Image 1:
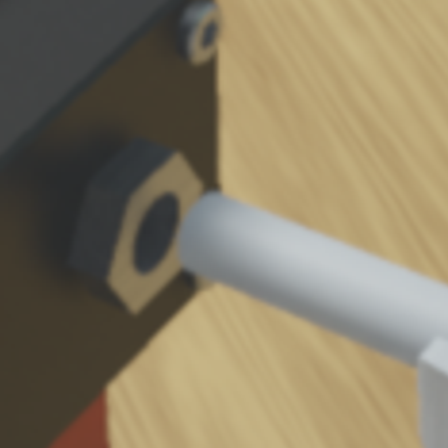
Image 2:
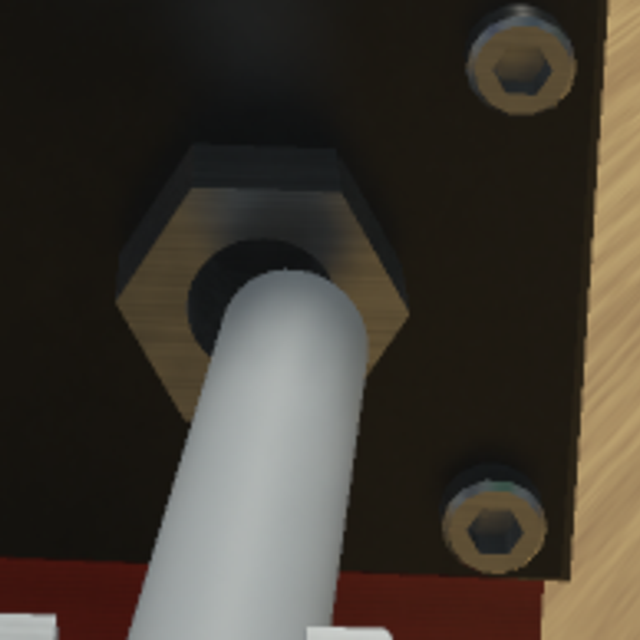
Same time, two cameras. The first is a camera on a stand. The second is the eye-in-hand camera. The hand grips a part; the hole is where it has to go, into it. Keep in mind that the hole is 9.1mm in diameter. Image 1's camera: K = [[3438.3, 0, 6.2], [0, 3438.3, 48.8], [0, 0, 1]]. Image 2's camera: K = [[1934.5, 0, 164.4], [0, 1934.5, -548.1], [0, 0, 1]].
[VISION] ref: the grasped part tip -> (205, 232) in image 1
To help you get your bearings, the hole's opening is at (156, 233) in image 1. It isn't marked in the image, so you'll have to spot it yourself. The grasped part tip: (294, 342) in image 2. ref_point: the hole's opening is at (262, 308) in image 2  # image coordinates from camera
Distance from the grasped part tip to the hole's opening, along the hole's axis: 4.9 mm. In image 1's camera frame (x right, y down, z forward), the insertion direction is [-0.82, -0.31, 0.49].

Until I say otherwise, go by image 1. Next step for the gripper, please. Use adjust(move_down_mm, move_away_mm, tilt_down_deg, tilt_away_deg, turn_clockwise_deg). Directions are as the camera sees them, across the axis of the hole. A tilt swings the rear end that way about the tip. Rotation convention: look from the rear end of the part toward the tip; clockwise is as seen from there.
adjust(1.9, -0.4, -1, 11, 0)
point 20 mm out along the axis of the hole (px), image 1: (326, 300)
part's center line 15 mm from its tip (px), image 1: (319, 280)
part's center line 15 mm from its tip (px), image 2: (262, 488)
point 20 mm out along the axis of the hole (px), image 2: (272, 547)
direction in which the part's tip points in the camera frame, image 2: [0.17, -0.03, 0.98]
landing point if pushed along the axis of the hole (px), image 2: (290, 292)
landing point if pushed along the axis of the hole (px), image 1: (165, 216)
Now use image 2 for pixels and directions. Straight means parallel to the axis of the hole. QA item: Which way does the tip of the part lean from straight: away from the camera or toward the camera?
The tip leans 8° away from the camera.
